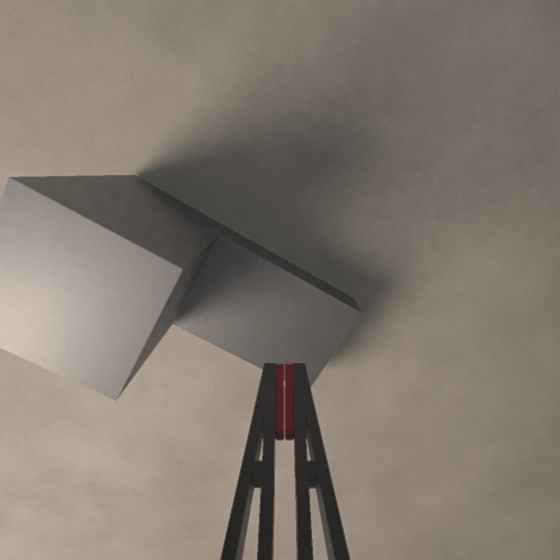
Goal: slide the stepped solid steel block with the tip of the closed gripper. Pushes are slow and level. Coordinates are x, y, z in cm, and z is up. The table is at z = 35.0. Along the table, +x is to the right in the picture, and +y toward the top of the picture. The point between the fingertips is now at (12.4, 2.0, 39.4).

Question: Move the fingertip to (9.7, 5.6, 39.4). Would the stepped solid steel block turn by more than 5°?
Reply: Yes

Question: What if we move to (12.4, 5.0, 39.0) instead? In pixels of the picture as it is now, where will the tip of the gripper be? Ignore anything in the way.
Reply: (284, 265)

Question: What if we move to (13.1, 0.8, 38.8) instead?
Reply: (303, 389)
